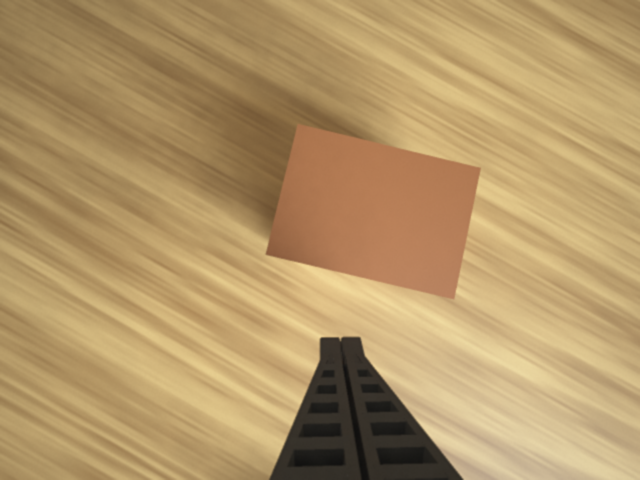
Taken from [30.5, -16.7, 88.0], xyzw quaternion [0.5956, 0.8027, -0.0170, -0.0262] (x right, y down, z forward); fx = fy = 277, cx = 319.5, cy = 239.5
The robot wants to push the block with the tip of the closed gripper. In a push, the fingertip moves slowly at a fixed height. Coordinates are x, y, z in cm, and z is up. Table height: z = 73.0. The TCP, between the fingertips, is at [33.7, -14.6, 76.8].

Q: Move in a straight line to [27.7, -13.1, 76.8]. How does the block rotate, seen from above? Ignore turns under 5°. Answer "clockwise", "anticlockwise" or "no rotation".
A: anticlockwise
